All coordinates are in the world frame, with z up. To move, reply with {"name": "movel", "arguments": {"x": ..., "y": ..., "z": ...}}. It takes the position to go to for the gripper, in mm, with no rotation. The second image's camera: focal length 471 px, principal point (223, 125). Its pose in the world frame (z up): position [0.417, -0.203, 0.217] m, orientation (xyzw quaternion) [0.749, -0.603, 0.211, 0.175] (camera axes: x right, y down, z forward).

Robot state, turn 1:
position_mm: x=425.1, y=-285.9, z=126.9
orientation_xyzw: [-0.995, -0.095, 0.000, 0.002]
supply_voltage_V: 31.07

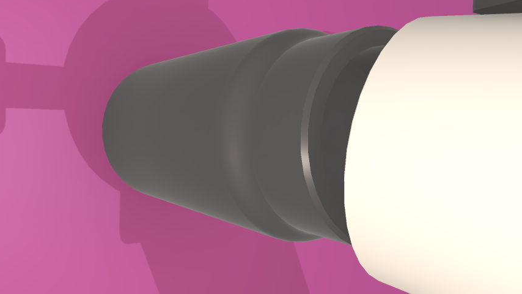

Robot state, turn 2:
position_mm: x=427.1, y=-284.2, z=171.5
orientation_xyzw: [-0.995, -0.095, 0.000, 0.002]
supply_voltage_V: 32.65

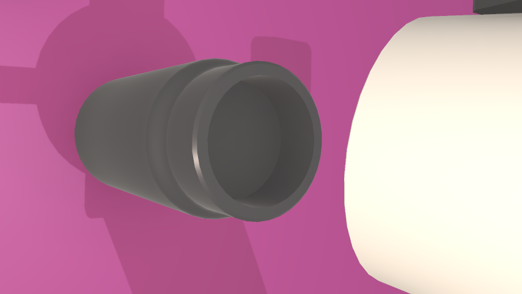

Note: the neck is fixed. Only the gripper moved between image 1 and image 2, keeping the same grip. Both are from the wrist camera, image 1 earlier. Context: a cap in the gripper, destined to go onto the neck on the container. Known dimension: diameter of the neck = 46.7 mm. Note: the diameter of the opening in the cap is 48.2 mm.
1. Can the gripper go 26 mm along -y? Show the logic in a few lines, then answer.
Now at x=427.1, y=-284.2, z=171.5
Move by x=0.0, y=-26.0, z=0.0
x: 427.1 + 0.0 = 427.1
y: -284.2 - 26.0 = -310.2
z: 171.5 + 0.0 = 171.5
So: {"name": "movel", "arguments": {"x": 427.1, "y": -310.2, "z": 171.5}}
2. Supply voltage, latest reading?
32.65 V
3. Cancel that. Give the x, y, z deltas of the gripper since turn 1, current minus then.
x=2.0, y=1.7, z=44.6
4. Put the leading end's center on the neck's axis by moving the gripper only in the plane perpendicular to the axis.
{"name": "movel", "arguments": {"x": 427.3, "y": -284.2, "z": 171.5}}
